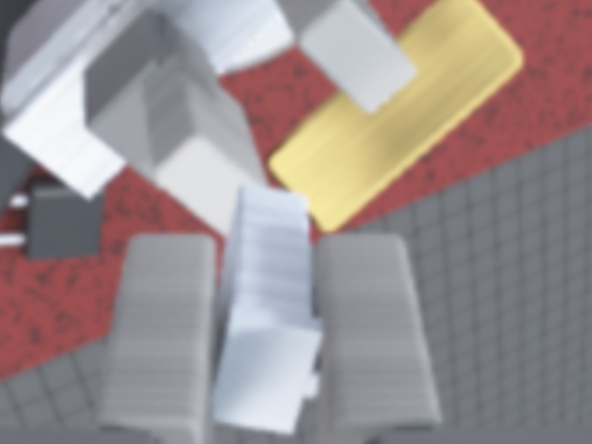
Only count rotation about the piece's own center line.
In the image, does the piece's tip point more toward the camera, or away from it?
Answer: away
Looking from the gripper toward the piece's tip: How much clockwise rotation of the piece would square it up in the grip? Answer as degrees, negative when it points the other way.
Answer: -12.1
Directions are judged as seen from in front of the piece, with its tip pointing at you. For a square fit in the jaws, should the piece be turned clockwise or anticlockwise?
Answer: clockwise
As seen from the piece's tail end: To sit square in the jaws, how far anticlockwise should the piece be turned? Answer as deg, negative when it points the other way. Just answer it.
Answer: 12.1
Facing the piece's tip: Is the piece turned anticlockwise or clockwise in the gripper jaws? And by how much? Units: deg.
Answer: 12.1° anticlockwise
